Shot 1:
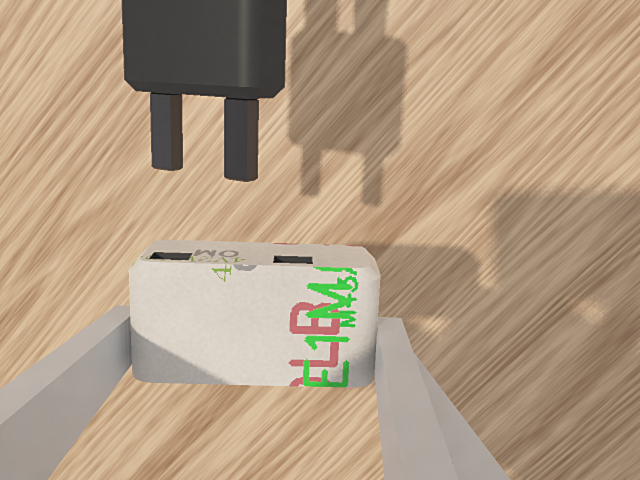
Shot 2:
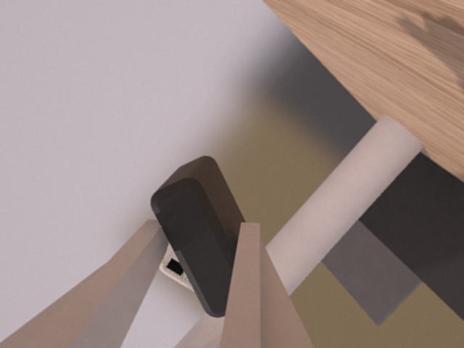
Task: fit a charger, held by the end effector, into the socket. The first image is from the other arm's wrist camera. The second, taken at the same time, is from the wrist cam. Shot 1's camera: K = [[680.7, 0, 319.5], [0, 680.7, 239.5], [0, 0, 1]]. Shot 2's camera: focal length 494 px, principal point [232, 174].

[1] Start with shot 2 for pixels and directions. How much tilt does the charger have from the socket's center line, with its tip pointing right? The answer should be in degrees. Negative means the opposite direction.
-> 0
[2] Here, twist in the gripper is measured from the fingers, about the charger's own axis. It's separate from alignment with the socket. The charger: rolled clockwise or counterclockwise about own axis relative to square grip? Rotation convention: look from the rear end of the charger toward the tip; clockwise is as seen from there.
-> Counterclockwise
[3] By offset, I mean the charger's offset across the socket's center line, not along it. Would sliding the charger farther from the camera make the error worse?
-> No
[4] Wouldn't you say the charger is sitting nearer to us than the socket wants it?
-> Yes
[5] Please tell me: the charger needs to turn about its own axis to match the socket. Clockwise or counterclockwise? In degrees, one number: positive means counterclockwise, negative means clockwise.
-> 33
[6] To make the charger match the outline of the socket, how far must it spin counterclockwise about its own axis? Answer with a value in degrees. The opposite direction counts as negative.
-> 33
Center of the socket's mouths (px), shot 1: [232, 257]
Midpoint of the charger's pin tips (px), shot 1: [202, 174]
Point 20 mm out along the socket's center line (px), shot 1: [232, 146]
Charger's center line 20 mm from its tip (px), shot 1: [202, 85]
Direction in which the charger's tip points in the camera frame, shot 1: [-0.04, 0.97, 0.25]
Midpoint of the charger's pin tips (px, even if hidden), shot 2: [222, 197]
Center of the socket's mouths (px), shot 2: [199, 281]
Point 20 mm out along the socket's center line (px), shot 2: [192, 304]
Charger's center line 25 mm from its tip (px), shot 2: [215, 217]
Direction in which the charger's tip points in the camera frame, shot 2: [0.07, -0.20, 0.98]
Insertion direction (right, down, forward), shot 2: [0.07, -0.20, 0.98]
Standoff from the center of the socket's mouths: 9.1 mm
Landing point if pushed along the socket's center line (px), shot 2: [225, 192]
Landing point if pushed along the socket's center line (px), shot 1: [203, 213]
